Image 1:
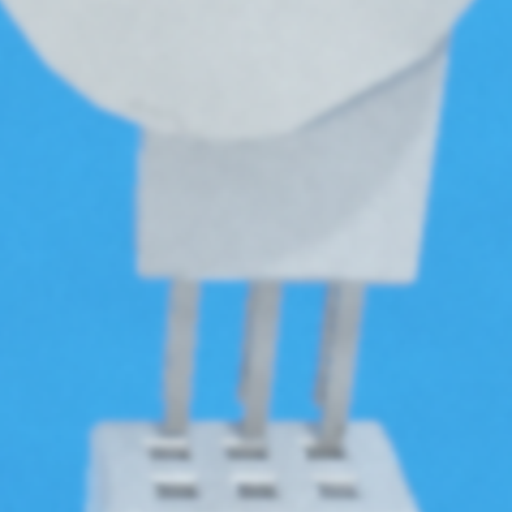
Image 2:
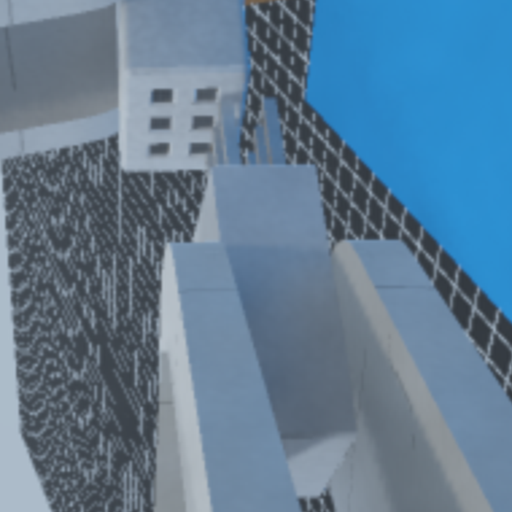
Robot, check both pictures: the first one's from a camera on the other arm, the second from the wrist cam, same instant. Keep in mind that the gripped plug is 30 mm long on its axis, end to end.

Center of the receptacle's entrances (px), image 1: [251, 467]
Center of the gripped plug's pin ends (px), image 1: [251, 414]
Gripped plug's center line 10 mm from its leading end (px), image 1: [273, 198]
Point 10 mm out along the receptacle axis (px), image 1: [276, 248]
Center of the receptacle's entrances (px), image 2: [182, 124]
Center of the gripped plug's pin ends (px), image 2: [239, 130]
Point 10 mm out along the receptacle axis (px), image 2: [188, 225]
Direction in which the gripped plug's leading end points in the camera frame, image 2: [-0.03, -0.88, 0.47]
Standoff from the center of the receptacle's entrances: 0 mm
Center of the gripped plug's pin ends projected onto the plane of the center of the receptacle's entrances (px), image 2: [238, 127]
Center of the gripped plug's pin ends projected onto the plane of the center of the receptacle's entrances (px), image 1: [250, 419]

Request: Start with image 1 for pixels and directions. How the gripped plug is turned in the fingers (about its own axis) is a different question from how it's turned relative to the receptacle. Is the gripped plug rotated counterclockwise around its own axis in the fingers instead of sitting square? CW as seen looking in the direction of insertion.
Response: No

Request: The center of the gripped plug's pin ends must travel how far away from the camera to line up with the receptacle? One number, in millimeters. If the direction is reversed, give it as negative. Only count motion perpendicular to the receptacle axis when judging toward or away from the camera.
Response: -5

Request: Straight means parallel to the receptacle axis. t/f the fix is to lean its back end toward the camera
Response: true

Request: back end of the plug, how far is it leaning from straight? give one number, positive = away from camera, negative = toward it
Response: +2°

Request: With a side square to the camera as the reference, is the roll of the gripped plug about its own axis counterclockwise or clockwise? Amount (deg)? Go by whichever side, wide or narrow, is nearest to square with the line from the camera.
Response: 6° counterclockwise

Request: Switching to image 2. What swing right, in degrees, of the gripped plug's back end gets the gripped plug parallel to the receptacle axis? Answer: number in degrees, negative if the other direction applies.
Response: -2

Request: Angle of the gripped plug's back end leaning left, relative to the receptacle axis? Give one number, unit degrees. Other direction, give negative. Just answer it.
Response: -2
